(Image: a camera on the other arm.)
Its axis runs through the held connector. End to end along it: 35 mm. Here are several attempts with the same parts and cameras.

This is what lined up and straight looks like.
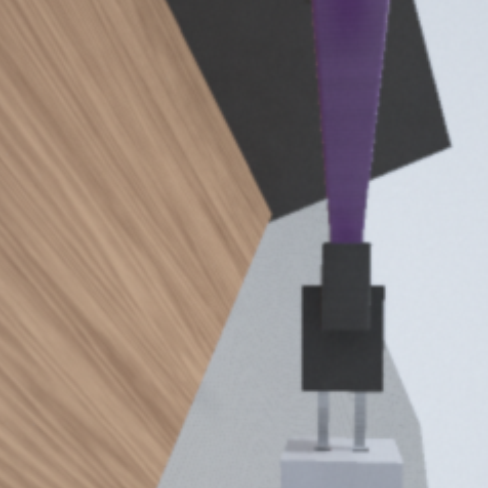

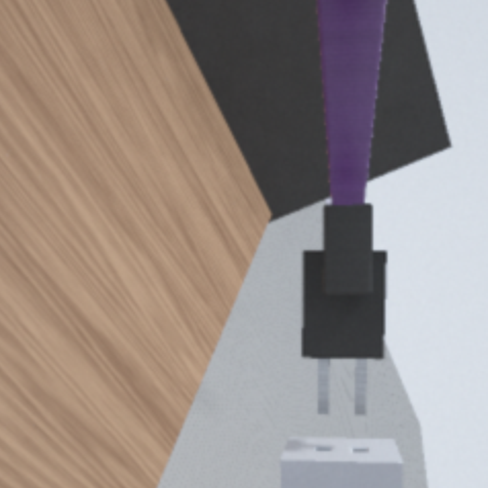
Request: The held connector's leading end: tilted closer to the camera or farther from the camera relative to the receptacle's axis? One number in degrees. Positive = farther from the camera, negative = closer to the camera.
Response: 0
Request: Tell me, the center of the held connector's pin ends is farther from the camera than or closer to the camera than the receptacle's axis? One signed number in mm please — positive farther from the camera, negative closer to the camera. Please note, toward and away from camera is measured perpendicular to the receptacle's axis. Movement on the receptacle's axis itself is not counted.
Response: 0.0
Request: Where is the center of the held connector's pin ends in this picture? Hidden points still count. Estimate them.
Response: (341, 413)
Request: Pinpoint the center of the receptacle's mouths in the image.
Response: (341, 448)
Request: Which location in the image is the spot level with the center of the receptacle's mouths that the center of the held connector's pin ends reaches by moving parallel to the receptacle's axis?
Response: (341, 448)
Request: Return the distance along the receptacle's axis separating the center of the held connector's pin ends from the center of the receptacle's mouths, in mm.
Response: 7.9 mm

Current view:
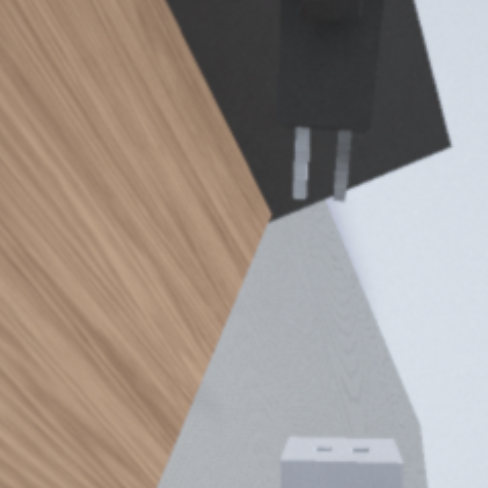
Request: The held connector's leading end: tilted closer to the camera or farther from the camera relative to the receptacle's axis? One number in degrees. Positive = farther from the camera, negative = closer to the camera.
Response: 16
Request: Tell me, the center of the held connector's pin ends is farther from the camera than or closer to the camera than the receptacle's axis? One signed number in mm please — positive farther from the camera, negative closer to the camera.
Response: -4.2
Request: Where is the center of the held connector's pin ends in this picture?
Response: (319, 199)
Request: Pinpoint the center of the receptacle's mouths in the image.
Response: (341, 448)
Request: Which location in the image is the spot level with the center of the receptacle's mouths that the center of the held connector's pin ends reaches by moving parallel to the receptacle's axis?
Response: (318, 454)
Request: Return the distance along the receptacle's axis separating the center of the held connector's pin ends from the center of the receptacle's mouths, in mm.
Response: 52.5 mm

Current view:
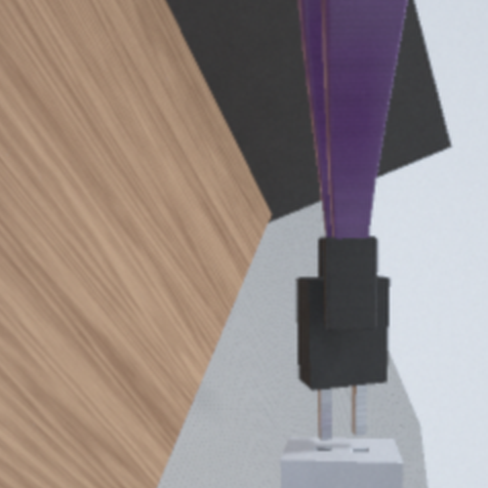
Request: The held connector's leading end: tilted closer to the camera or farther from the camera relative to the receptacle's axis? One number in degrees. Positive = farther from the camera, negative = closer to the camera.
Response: 8
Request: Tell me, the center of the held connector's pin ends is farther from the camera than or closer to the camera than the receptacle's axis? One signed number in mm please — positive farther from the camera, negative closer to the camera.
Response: 0.3
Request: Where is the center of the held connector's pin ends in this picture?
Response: (342, 435)
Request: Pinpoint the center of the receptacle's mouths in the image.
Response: (341, 448)
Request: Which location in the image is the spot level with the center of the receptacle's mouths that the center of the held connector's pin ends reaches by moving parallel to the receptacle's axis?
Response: (341, 448)
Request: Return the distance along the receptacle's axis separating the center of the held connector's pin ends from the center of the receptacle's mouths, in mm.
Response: 2.9 mm

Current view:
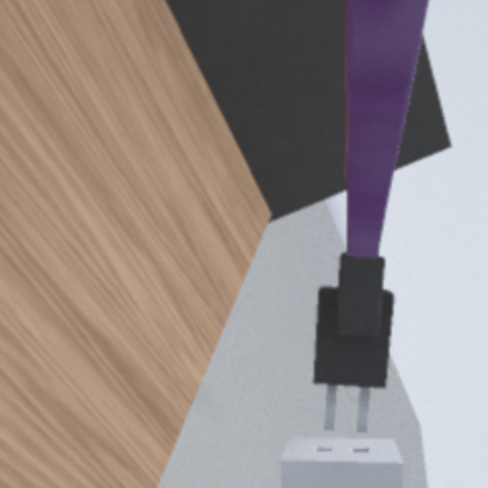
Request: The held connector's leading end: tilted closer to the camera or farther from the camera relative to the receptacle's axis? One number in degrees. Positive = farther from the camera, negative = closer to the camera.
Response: 7
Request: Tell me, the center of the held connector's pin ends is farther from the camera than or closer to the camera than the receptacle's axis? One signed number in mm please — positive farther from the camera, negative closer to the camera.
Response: 13.4
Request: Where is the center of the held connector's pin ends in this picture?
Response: (345, 429)
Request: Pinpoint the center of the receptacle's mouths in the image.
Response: (341, 448)
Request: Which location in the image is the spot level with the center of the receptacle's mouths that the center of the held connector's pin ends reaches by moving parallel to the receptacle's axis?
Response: (345, 432)
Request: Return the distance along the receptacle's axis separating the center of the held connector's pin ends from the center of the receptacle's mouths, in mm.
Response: 0.8 mm

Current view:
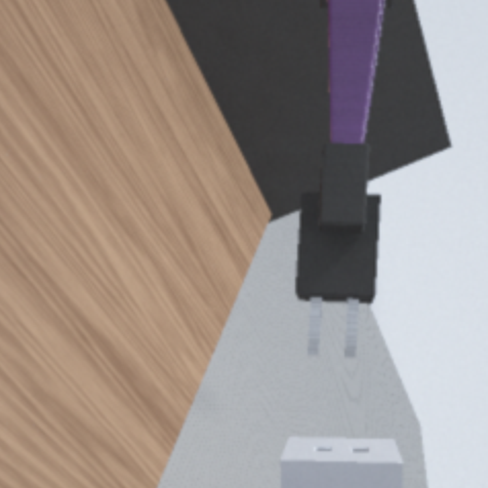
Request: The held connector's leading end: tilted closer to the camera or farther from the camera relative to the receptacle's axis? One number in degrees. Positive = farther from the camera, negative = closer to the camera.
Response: -10
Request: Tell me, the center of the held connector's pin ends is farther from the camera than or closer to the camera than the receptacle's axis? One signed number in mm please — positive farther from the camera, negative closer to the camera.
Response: 0.9
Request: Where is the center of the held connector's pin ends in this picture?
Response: (331, 356)
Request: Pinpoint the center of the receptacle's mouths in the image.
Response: (341, 448)
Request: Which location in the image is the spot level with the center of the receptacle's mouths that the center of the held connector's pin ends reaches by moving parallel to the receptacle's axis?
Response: (331, 447)
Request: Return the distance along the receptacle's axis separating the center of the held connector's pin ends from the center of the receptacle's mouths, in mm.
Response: 20.5 mm

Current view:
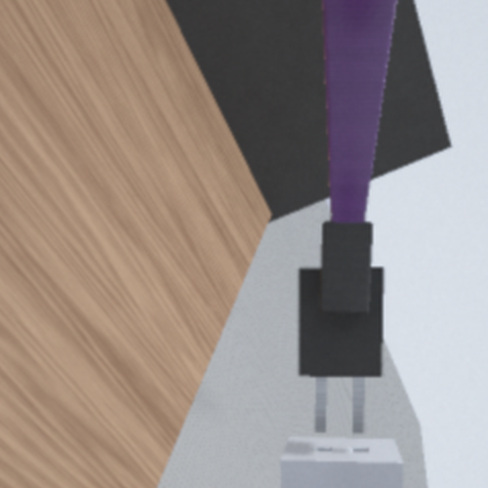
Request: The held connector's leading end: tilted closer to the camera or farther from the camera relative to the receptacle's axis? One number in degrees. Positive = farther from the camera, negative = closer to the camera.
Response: 0
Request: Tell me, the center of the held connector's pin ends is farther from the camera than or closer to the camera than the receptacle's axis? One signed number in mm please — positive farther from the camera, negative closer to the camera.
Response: -2.0
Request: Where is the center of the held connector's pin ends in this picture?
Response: (339, 431)
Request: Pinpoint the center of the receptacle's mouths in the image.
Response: (341, 448)
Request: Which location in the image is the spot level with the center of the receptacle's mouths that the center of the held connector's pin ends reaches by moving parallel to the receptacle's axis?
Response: (339, 451)
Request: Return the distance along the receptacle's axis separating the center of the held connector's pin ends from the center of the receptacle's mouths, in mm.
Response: 4.4 mm

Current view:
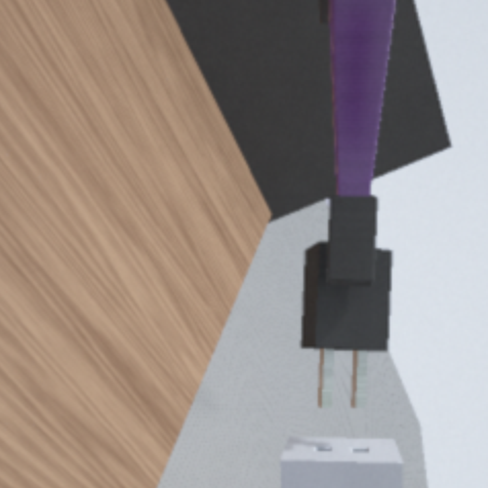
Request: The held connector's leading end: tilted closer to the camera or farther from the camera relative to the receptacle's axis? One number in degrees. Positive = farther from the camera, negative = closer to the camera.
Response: -7
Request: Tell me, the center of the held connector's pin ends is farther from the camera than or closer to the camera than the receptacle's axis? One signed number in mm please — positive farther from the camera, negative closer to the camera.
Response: 0.1
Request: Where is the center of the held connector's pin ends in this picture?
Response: (341, 407)
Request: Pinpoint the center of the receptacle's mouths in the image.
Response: (341, 448)
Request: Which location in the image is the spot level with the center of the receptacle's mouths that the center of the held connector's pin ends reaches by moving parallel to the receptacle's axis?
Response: (341, 448)
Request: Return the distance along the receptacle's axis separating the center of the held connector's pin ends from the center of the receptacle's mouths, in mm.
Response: 9.3 mm
